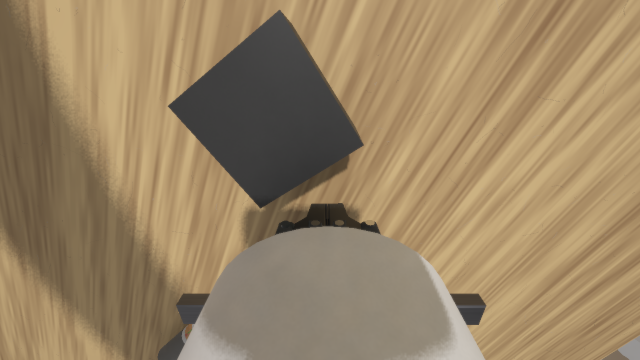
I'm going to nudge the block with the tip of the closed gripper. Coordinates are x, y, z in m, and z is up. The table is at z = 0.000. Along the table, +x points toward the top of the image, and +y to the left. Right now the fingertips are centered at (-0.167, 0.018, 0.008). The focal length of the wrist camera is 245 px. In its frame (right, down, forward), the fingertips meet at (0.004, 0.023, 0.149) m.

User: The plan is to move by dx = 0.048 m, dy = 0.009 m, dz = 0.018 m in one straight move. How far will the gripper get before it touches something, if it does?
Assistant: About 0.022 m

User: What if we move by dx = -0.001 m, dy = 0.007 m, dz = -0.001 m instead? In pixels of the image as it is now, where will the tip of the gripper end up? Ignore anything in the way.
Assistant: (315, 218)
